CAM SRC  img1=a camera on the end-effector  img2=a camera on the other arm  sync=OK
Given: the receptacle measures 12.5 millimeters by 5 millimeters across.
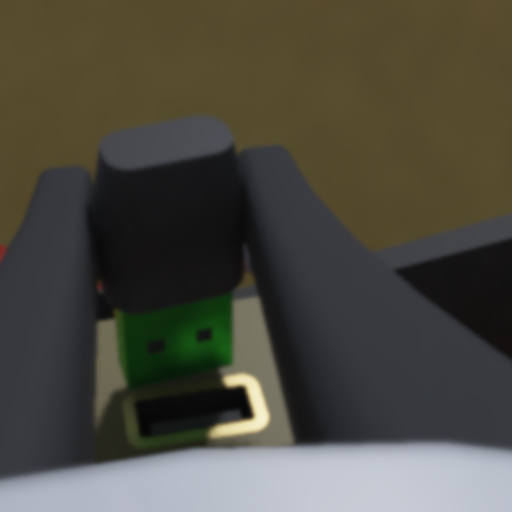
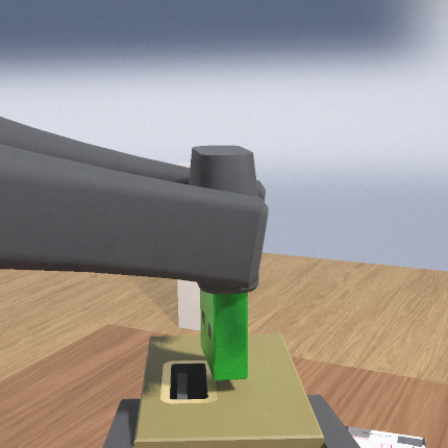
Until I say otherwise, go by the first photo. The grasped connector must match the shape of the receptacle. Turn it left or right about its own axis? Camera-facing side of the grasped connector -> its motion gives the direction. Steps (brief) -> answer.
Across its leading end, its midline runs from [122, 376] to [227, 351]
Matched to the receptacle, that would run from [121, 371] to [229, 357]
So it's rolled about 7° right
=> Left
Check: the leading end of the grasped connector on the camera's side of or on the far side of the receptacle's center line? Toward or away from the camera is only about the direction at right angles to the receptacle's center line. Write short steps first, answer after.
The first photo: leading end at [175, 364], receptacle at [194, 410]
The second photo: leading end at [223, 362], receptacle at [188, 380]
Let g be the gap along the axis, d the offset away from the first photo's camera, and s the offset to the right in the first photo
s ≈ -1.6 mm
In the first photo it looks 4.9 mm out along the axis: 0.64 g + 0.77 d + 0.01 s = 4.9
In the second photo it looks 2.3 mm out along the axis: 0.93 g - 0.04 d - 0.38 s = 2.3
Solving: g = 2.0 mm, d = 4.7 mm
=> Far side
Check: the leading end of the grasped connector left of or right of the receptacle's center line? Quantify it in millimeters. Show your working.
Leading end at [175, 364], receptacle at [194, 410]
Gap along the axis ≈ 2.1 mm
Pushed straight in, it lands at [177, 377]
Its miss has a component of 14.4 px left
Scale that way ≈ 9.2 px/mm
Offset = 14.4 / 9.2 = 1.6 mm
=> Left, 1.6 mm
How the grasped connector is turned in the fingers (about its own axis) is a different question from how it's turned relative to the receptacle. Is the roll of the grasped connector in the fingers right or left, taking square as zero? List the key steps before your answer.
Across its leading end, its midline runs from [122, 376] to [227, 351]
Square in the fingers, that would run from [121, 367] to [230, 360]
So it's rolled about 13° right
=> Right
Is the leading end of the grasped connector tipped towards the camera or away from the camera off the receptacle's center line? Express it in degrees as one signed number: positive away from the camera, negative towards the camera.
-1
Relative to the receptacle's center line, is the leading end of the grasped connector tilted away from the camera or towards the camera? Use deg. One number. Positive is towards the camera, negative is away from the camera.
1
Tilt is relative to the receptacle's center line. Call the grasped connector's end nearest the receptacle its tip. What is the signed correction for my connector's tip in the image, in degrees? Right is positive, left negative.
2°
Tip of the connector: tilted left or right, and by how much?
Left by 2°
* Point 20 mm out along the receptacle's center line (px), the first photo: [183, 269]
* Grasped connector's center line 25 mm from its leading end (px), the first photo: [167, 179]
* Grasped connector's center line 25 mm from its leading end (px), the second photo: [221, 183]
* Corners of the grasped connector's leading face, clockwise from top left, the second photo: [200, 347], [230, 345], [248, 379], [214, 381]
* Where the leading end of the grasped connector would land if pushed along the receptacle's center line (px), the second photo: [223, 376]
